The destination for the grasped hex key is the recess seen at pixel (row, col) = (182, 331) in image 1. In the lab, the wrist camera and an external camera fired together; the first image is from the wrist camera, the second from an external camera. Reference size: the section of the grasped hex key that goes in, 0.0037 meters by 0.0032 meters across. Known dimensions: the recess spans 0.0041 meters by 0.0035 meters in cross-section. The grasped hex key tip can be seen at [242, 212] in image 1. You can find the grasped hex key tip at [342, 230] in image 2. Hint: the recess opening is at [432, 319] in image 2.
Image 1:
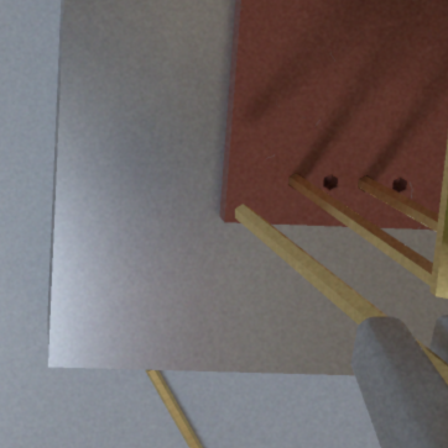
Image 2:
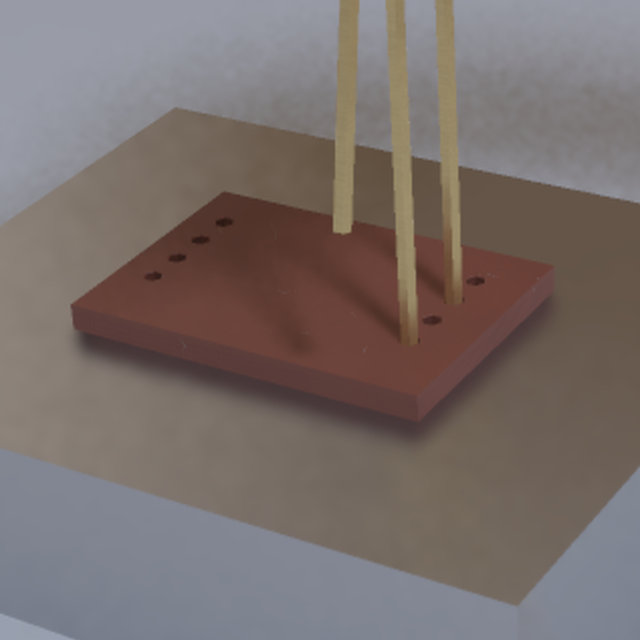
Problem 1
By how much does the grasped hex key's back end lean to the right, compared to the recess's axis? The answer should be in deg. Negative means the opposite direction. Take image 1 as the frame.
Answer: 6.0
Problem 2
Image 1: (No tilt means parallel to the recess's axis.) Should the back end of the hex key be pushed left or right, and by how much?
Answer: Left, 6.0°
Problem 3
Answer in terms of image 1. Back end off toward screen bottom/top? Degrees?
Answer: Toward screen bottom, 2.0°
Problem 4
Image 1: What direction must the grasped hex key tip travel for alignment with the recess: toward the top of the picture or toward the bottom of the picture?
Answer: Down
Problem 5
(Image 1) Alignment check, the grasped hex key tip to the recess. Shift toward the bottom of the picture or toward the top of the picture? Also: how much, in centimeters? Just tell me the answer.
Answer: Down, 0.1 cm
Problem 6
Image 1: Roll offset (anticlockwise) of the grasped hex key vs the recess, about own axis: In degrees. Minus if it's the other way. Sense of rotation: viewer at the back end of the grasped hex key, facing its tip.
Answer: 3.4
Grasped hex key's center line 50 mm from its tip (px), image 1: [363, 312]
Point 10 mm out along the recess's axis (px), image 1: [346, 191]
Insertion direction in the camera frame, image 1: [-0.03, -0.15, 0.99]
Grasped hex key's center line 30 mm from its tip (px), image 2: [347, 68]
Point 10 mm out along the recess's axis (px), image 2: [430, 273]
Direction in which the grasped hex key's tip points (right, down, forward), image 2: [-0.01, 0.90, 0.43]
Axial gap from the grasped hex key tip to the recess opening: 3.3 cm
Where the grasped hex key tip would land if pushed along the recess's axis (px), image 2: [351, 393]
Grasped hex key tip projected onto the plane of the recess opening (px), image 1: [209, 178]
